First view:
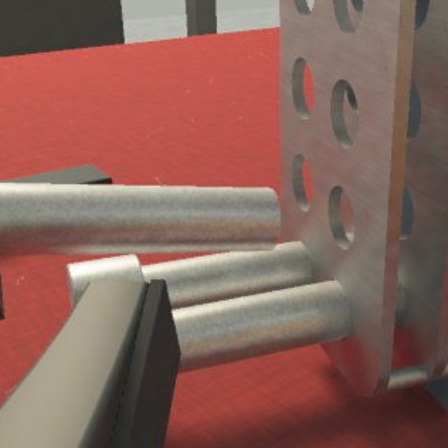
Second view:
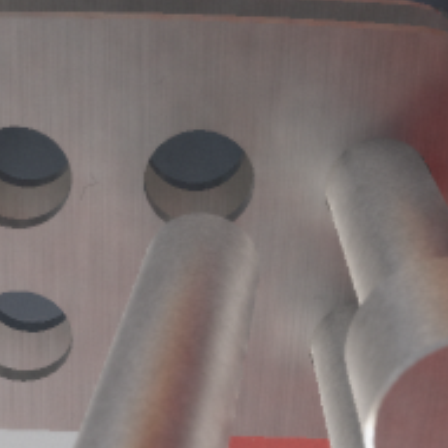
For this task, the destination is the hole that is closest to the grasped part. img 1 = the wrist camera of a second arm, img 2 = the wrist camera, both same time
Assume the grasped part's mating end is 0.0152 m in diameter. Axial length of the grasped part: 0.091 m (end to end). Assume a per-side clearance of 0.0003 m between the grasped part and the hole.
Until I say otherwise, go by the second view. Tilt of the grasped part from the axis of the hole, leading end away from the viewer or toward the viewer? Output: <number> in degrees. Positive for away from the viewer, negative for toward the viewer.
+1

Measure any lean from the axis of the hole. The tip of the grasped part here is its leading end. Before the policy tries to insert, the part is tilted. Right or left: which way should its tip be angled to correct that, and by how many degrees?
Left, 9 degrees

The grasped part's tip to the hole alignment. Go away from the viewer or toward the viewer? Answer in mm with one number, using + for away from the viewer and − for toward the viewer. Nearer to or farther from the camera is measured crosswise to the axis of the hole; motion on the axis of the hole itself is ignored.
-5.2

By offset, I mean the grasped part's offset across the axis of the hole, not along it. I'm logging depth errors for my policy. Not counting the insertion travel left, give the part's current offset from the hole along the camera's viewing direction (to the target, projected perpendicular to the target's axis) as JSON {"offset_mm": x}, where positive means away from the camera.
{"offset_mm": 5.2}

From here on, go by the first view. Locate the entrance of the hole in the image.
[340, 217]

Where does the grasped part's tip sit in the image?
[269, 219]

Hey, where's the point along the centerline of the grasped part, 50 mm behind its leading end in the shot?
[48, 219]

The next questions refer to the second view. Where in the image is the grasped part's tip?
[202, 266]

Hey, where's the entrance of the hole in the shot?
[199, 182]

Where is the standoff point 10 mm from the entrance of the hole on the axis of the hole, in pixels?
[201, 209]

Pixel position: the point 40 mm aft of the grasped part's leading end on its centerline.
[157, 430]

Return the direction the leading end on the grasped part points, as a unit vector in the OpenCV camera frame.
[0.20, -0.54, 0.82]

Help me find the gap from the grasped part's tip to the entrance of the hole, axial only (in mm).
16.6 mm

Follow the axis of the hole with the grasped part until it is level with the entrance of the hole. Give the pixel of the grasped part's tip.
[198, 215]

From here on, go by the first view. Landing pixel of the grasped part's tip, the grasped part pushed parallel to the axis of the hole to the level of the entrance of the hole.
[332, 210]

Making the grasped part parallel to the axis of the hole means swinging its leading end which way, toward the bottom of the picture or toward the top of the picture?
Up

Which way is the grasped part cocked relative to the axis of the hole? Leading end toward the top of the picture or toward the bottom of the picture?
Down
